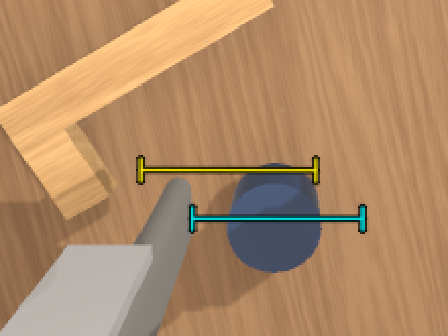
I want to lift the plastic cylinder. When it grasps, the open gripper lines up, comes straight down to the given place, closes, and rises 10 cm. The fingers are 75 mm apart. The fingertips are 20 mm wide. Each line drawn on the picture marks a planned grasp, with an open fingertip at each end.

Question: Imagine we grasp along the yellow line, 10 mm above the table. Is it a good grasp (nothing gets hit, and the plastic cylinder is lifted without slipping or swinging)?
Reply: No
